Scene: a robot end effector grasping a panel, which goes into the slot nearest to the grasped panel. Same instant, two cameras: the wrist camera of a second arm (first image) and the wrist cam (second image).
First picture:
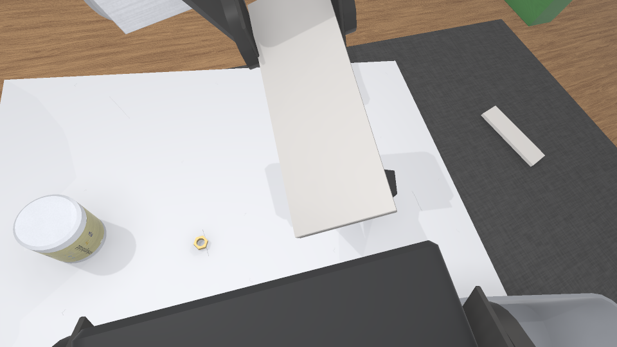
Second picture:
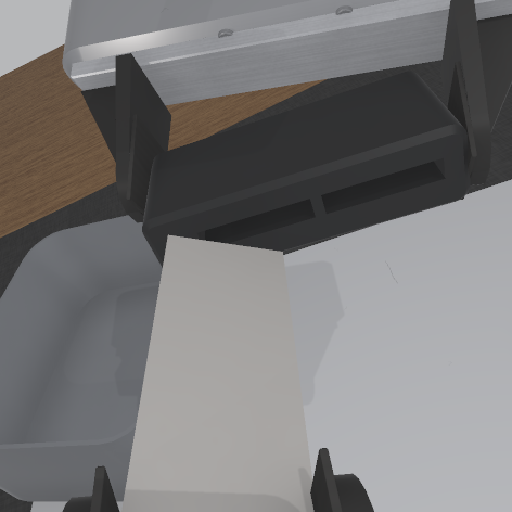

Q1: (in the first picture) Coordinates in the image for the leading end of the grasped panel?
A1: [345, 225]

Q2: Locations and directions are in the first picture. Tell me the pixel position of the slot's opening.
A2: [324, 268]

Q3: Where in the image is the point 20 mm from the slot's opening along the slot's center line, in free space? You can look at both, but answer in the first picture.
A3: [305, 195]

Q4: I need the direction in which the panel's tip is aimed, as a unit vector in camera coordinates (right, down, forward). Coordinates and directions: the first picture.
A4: [0.22, 0.93, -0.30]

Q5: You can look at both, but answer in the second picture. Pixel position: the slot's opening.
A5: [255, 225]

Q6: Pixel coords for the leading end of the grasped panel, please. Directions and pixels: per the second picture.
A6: [225, 249]

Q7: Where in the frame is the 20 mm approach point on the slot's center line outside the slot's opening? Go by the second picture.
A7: [262, 277]

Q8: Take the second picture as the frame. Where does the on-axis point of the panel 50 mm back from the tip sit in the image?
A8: [221, 433]

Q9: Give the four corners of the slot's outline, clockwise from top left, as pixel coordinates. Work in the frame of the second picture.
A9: [196, 233], [310, 198], [315, 217], [205, 250]

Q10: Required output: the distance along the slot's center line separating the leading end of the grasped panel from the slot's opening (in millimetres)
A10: 9.1 mm

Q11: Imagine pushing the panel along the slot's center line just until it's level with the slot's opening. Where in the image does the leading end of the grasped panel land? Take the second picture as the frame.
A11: [224, 226]

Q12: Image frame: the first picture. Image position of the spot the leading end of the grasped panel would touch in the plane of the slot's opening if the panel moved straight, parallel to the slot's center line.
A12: [355, 260]

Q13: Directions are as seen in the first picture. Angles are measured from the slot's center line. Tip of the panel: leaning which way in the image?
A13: Left

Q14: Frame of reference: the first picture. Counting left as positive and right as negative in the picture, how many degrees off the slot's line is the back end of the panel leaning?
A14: -2.0°

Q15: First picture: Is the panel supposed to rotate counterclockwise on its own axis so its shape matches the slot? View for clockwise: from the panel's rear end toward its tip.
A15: yes

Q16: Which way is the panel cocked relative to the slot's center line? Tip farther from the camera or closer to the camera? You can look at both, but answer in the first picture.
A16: farther

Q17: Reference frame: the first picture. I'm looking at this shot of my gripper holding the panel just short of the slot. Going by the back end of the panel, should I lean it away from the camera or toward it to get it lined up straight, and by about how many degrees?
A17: Away from the camera, 2.0°

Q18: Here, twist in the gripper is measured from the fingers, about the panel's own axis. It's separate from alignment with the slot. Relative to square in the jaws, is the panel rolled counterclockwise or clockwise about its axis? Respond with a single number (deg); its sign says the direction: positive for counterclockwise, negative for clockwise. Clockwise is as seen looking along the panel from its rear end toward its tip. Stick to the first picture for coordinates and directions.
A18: -10.7
